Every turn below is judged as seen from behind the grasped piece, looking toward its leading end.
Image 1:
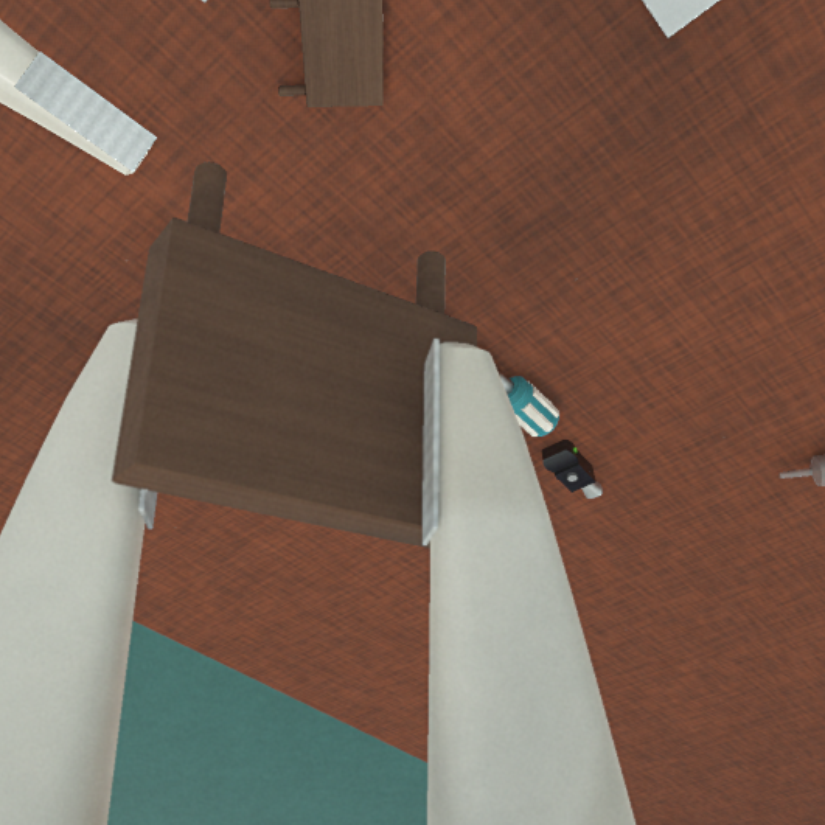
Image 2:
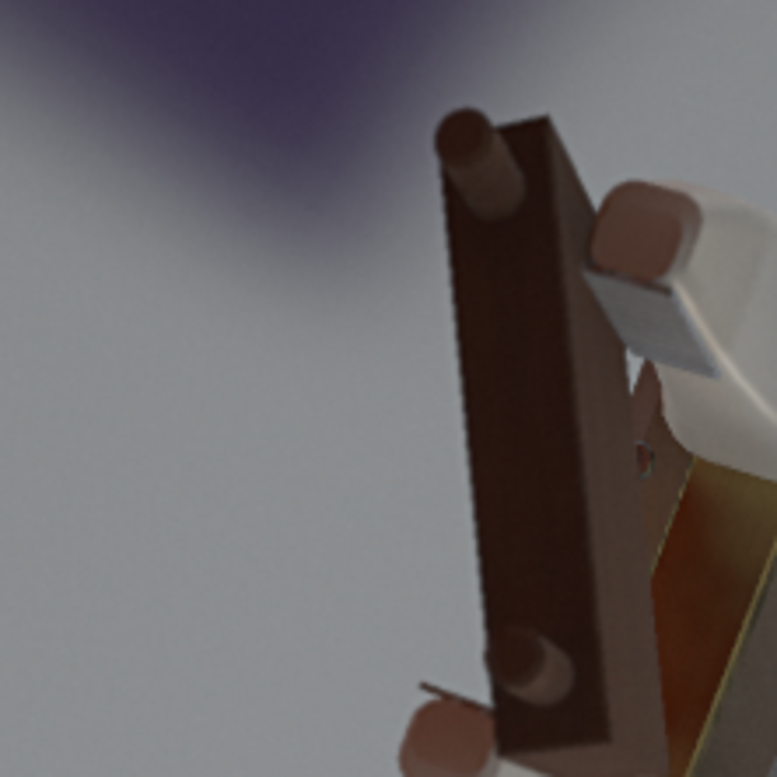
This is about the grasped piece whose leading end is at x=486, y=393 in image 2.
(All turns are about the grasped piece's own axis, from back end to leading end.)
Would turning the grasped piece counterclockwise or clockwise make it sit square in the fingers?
Counterclockwise

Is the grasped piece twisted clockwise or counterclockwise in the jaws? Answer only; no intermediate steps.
Clockwise
